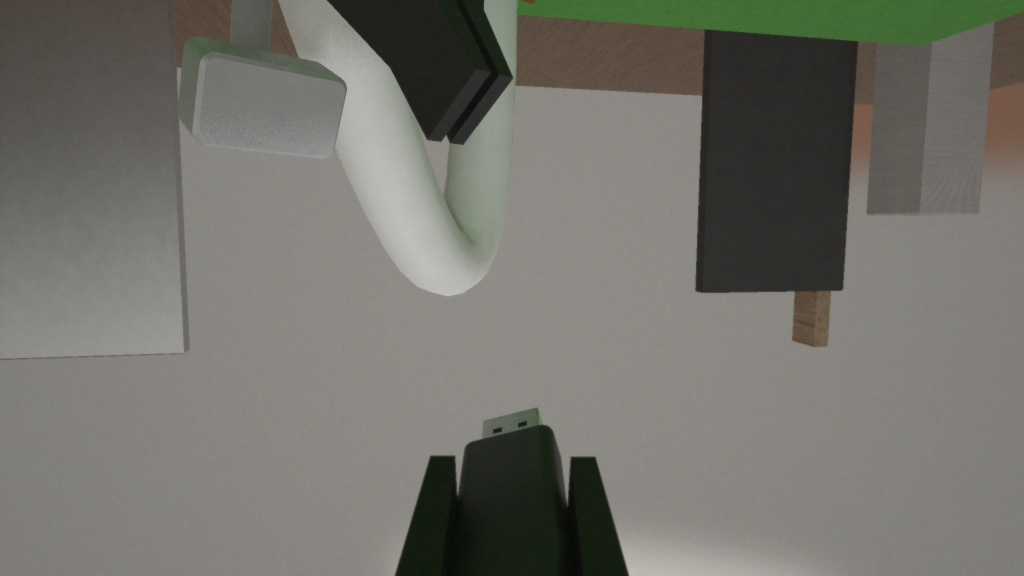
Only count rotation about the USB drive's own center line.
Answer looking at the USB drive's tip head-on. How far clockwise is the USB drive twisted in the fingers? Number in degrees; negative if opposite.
+16

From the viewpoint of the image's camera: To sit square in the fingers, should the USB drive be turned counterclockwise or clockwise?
Clockwise

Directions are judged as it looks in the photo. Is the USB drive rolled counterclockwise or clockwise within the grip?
Counterclockwise
